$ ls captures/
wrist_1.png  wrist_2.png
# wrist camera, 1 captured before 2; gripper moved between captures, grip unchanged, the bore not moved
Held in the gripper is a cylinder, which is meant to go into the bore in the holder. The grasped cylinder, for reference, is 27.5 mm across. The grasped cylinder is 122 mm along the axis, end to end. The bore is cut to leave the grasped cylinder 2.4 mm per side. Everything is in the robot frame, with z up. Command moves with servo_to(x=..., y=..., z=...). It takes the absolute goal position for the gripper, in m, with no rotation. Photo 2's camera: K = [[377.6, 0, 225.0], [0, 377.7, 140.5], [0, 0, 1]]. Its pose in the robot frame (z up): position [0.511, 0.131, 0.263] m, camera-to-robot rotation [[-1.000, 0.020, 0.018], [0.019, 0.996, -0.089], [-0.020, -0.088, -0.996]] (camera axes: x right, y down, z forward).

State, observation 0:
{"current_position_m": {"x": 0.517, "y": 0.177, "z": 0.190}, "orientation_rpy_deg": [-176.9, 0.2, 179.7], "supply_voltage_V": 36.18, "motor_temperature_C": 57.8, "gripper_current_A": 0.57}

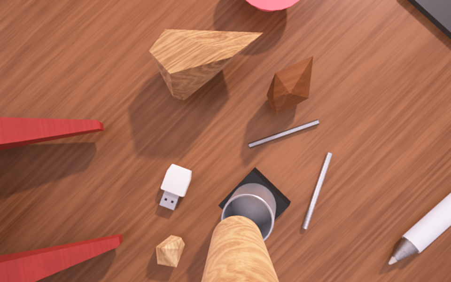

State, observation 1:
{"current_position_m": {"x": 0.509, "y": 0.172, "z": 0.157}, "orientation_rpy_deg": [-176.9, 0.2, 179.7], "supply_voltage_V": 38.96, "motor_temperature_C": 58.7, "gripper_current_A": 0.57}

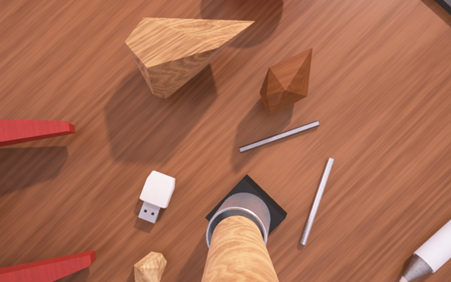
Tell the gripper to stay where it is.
servo_to(x=0.509, y=0.172, z=0.157)
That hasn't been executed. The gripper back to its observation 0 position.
servo_to(x=0.517, y=0.177, z=0.190)
